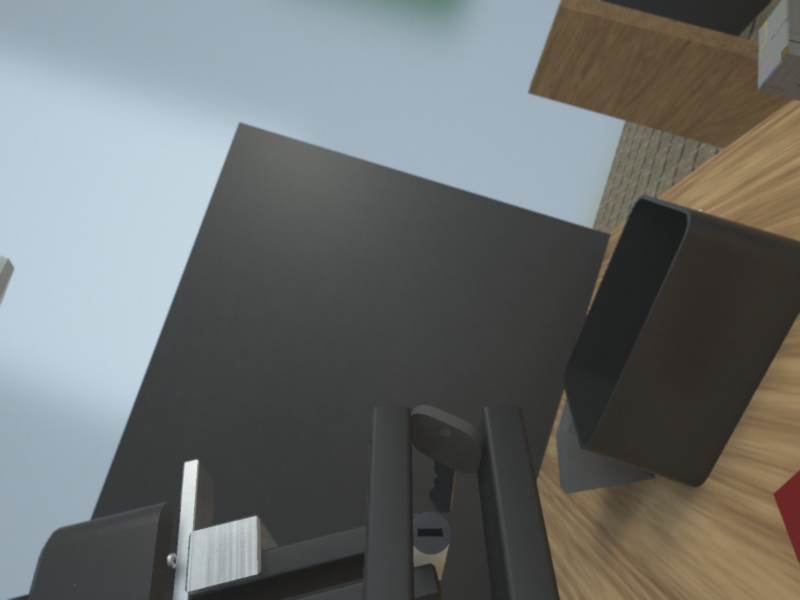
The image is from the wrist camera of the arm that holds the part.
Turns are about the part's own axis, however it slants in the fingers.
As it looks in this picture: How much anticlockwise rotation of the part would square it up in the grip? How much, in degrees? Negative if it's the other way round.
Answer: 29
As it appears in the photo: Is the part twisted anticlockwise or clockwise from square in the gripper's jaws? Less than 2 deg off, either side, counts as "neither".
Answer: clockwise
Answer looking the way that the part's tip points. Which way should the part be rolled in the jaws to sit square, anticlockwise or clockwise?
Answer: anticlockwise
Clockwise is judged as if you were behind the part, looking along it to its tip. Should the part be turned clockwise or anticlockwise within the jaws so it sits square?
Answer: anticlockwise
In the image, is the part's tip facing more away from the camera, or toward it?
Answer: away
